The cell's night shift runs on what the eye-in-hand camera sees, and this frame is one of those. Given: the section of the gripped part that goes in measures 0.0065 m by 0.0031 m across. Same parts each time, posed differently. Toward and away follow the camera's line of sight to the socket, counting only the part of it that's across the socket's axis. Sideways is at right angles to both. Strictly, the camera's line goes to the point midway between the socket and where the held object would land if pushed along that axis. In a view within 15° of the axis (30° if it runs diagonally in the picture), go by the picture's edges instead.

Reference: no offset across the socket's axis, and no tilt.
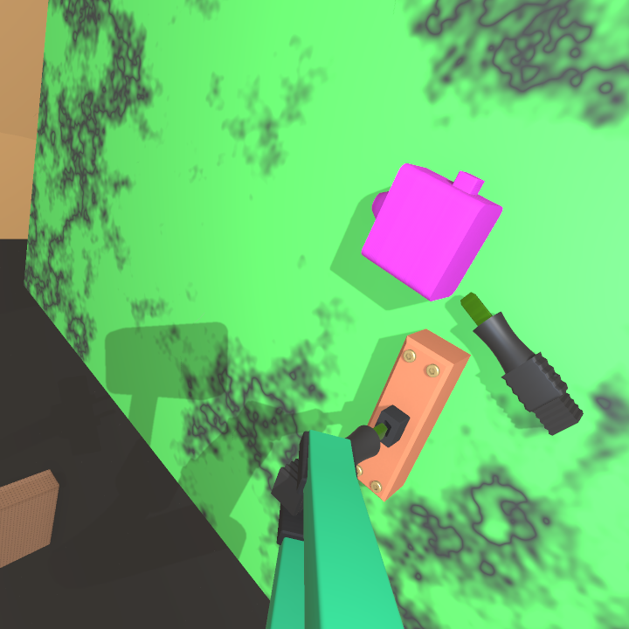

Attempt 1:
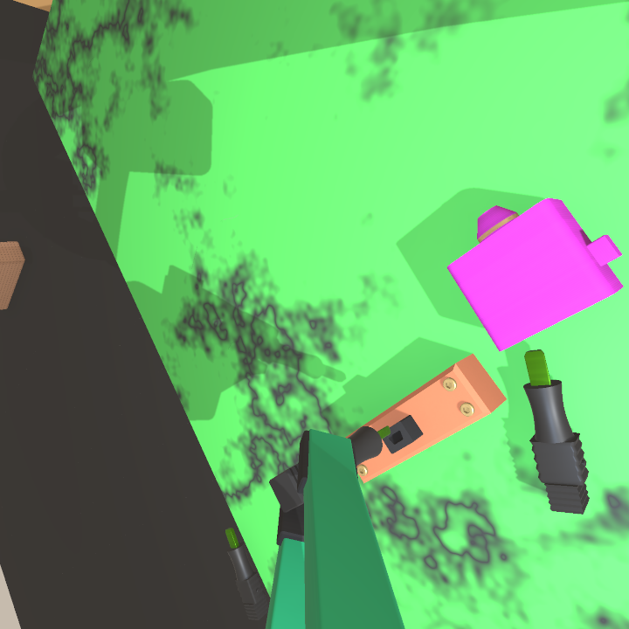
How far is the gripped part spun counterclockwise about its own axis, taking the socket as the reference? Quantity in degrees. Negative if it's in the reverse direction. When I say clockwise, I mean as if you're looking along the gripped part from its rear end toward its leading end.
-2
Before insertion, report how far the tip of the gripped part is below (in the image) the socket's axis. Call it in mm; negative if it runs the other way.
-4.0
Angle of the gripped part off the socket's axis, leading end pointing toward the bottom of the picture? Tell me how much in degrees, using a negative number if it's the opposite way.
1
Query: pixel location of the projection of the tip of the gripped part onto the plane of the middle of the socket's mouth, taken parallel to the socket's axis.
(389, 428)
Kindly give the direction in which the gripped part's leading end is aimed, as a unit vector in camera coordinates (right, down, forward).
[0.65, -0.13, 0.75]

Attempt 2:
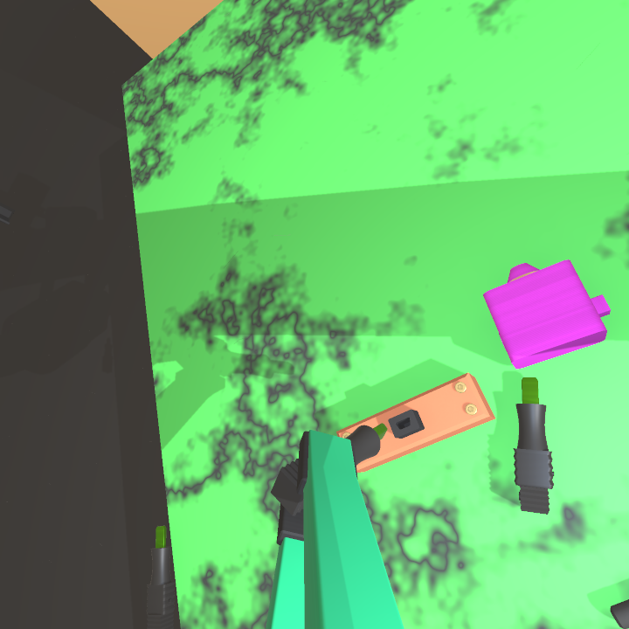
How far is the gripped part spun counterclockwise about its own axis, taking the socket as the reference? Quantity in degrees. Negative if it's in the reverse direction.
29
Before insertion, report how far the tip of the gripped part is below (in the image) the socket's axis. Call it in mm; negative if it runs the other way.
3.9
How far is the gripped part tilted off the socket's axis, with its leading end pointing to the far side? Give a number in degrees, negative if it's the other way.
-10
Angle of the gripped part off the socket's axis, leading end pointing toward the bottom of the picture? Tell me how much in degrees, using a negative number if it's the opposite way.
-23
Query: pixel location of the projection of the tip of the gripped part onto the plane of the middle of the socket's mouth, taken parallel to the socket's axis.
(408, 433)
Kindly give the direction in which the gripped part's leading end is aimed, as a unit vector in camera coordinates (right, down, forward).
[0.63, -0.14, 0.77]
